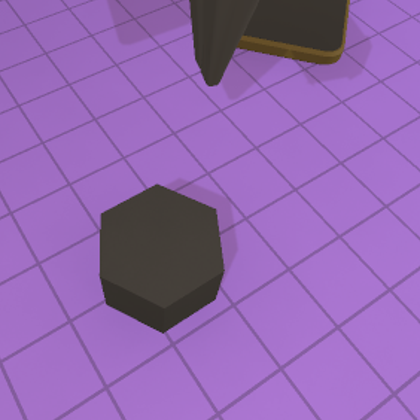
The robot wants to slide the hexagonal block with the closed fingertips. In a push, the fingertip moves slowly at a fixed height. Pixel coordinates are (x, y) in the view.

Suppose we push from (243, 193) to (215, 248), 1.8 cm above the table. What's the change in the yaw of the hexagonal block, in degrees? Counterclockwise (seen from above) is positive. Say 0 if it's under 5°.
-11
